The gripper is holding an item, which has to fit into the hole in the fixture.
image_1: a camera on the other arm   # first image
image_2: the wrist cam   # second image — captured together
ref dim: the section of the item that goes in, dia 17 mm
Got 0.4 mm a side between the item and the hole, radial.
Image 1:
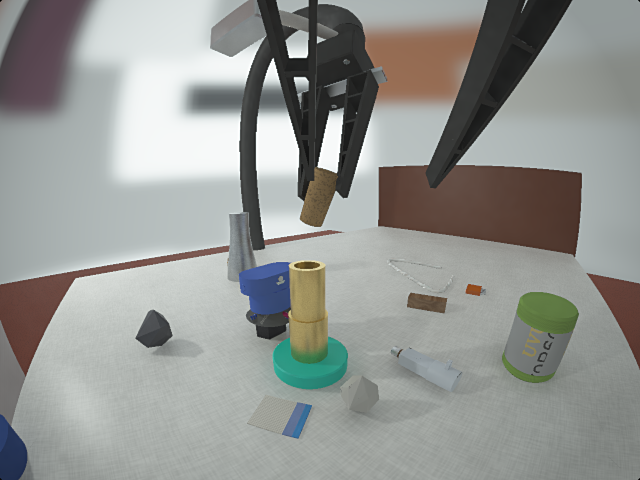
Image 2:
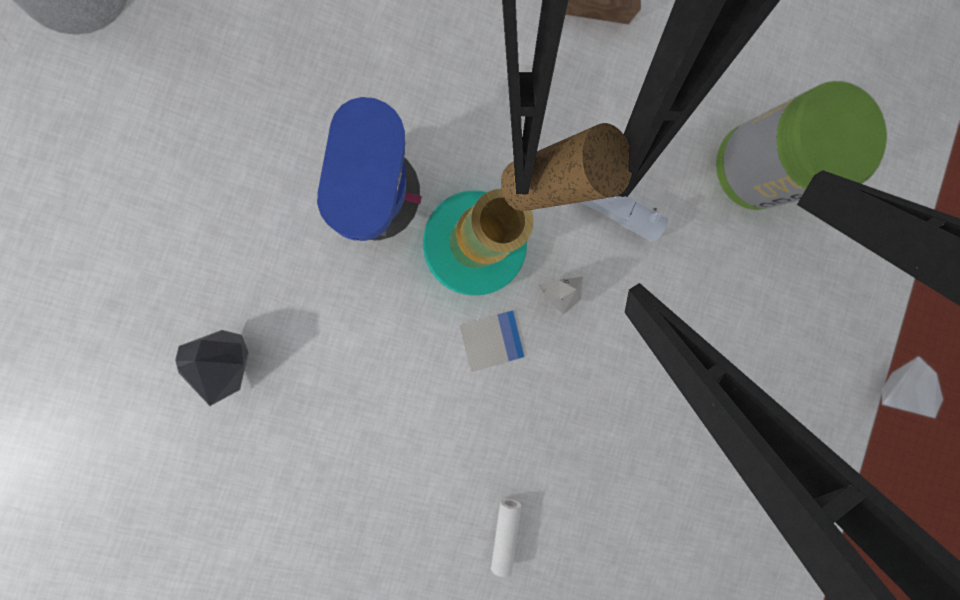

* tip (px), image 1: [310, 221]
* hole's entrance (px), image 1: [307, 265]
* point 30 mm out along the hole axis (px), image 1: [306, 220]
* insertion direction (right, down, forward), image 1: [0.01, 0.98, 0.19]
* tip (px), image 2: [521, 185]
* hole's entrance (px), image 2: [502, 220]
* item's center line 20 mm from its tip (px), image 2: [565, 173]
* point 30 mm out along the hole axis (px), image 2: [522, 204]
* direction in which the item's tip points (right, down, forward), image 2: [-0.52, -0.04, 0.86]
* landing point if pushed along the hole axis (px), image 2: [502, 204]
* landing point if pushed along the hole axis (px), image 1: [311, 262]
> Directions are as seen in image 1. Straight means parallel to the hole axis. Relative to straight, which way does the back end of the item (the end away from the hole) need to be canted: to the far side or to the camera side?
Far side
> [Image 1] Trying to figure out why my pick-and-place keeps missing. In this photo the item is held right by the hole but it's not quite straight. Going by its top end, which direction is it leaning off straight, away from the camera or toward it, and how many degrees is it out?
Toward the camera, 14°
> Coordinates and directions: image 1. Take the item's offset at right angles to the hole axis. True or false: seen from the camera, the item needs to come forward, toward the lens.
True
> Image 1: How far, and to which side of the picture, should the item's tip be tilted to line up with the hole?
18° to the right
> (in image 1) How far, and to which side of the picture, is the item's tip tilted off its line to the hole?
18° to the left
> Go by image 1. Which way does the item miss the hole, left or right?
right
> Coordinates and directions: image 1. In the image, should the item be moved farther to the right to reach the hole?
No
